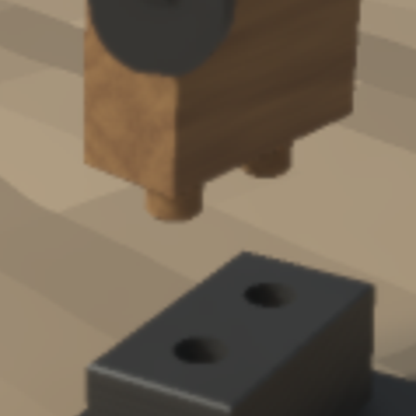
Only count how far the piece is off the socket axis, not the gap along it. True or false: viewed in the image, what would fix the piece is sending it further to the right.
True

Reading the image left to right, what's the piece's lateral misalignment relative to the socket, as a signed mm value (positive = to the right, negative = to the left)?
-2.0 mm

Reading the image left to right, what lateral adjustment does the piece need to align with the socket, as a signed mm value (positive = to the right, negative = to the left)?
+2.0 mm

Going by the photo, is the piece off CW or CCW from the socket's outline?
It's off 8.5° CW.

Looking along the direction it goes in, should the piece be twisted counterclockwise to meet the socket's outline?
Yes.

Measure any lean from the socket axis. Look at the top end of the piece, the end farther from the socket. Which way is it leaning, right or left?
Right

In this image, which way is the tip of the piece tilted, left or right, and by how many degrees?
Left, 2.5 degrees
